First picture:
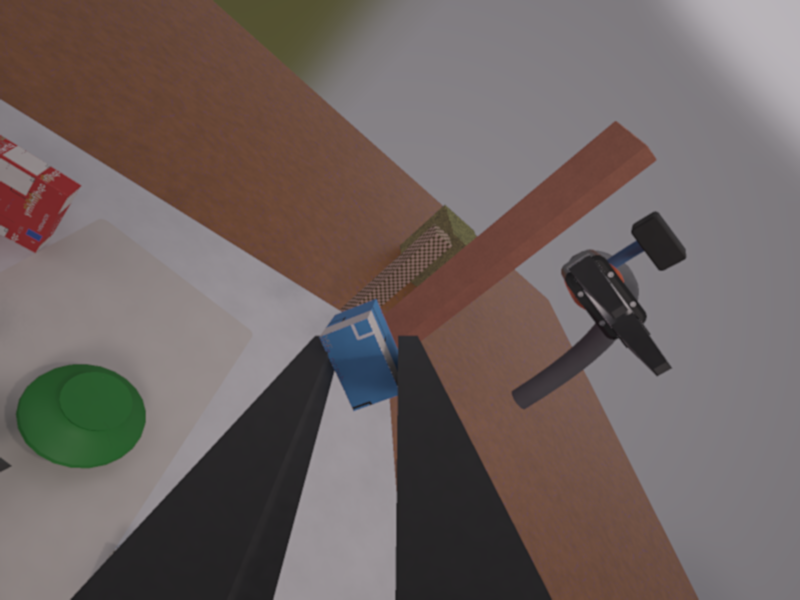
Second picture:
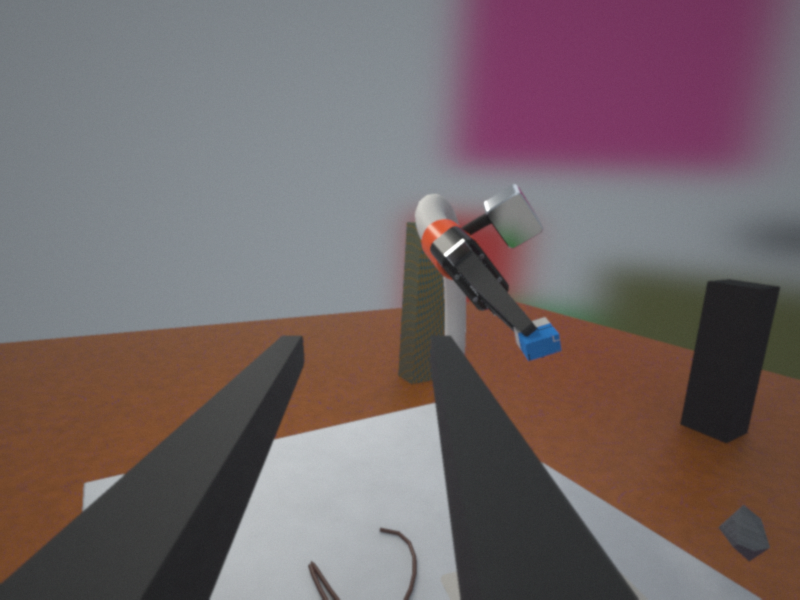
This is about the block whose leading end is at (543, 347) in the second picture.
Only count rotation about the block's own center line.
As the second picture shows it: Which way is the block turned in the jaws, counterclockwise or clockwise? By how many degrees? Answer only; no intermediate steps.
22° clockwise
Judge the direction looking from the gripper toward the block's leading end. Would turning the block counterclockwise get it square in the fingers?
No
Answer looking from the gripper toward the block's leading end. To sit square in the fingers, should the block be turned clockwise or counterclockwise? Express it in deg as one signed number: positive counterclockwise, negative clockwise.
-22
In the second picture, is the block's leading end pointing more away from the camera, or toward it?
Toward
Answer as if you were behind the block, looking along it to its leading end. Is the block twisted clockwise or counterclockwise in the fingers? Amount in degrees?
22° counterclockwise
